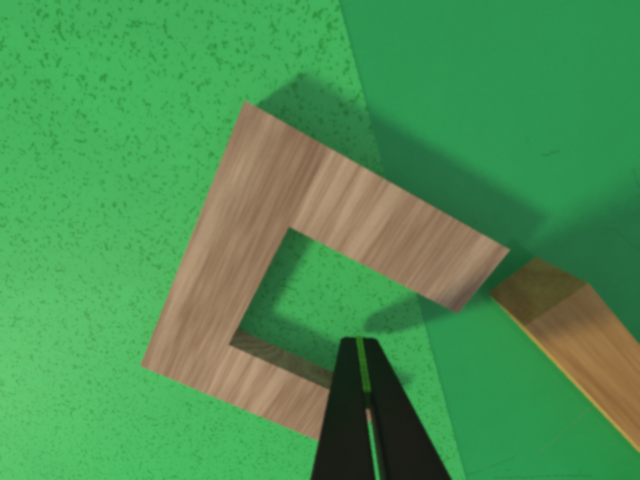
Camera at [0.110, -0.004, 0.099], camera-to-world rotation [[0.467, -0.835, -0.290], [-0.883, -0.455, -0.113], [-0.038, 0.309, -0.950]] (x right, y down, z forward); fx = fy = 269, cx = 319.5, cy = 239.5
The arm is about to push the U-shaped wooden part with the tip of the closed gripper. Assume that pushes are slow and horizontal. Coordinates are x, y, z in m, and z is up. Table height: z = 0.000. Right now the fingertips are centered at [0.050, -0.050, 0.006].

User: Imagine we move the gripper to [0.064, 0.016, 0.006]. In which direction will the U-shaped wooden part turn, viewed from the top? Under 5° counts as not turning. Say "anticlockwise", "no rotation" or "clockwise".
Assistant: no rotation

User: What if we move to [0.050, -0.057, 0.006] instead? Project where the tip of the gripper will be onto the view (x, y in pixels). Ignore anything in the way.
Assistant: [373, 351]

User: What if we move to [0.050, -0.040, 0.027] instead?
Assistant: [338, 373]
